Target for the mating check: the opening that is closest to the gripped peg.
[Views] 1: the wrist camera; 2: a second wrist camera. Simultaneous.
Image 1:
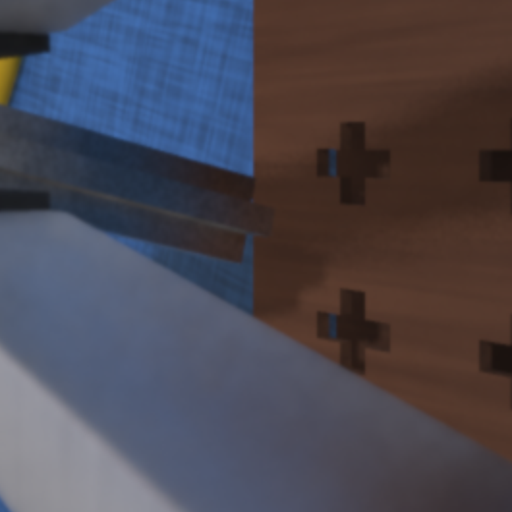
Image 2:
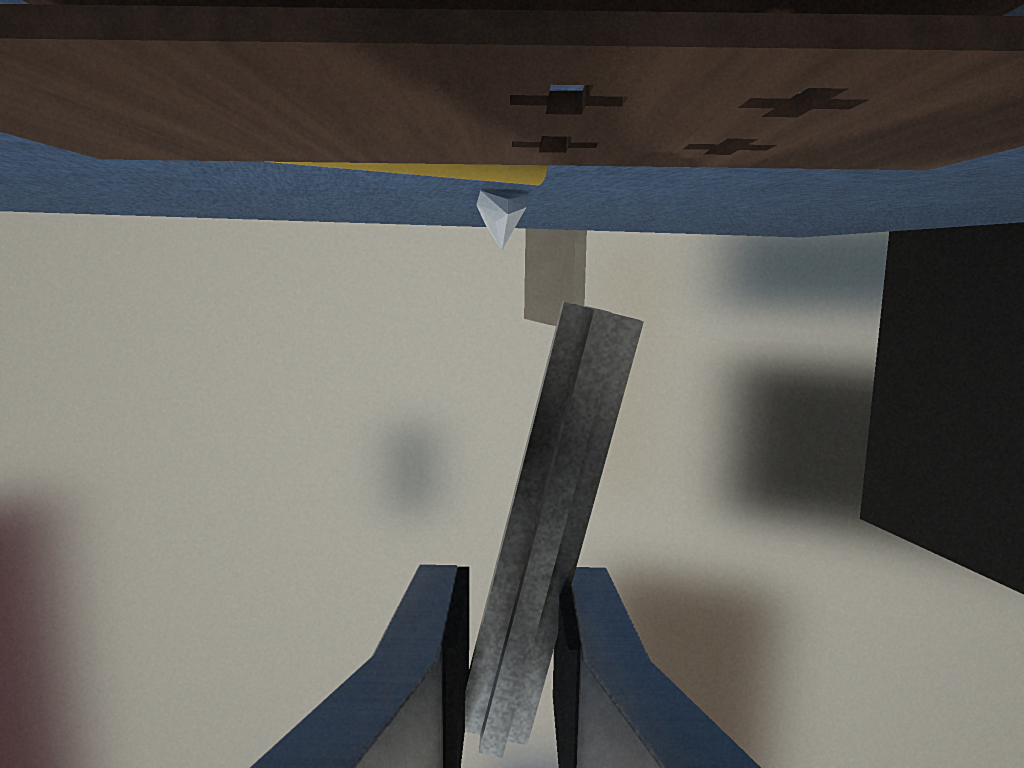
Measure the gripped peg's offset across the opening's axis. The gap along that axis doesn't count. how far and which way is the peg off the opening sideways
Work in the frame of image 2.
6.9 mm right
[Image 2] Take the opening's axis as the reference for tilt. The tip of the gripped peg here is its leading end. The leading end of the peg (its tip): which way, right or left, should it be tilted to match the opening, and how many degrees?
Left, 13°
